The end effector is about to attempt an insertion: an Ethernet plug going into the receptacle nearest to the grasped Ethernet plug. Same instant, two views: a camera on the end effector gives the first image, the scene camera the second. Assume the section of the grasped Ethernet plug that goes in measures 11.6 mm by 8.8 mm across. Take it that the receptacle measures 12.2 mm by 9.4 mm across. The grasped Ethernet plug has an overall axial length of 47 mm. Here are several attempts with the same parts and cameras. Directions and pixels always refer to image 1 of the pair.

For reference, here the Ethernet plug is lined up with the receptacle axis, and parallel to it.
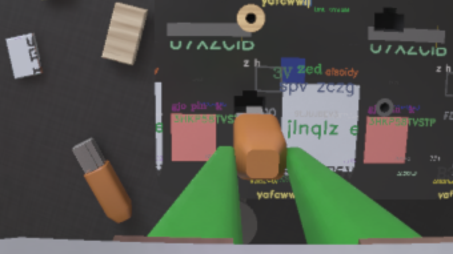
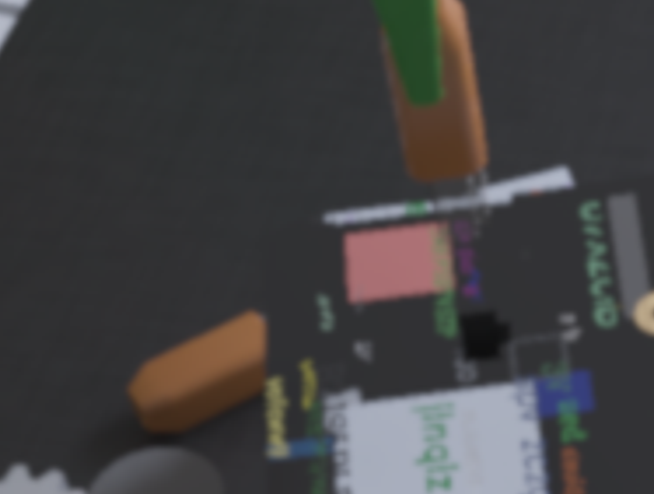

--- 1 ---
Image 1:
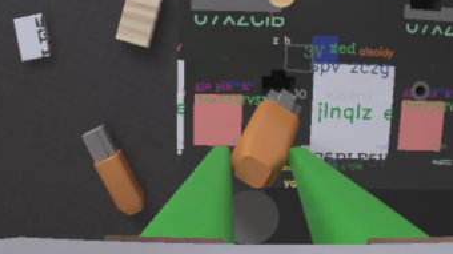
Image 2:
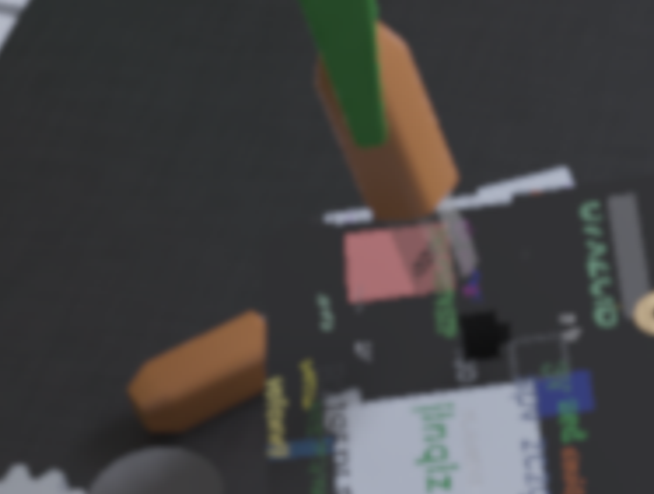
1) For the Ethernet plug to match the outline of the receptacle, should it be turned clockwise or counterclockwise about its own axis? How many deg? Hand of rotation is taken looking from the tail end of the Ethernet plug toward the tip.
26.9° counterclockwise
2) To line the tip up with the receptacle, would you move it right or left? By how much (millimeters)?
0.3 mm right
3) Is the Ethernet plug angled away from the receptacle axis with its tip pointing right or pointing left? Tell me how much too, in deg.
14.5° right
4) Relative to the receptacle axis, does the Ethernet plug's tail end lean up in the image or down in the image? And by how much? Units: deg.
11.0° down
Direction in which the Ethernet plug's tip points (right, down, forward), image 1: [0.31, -0.43, 0.85]
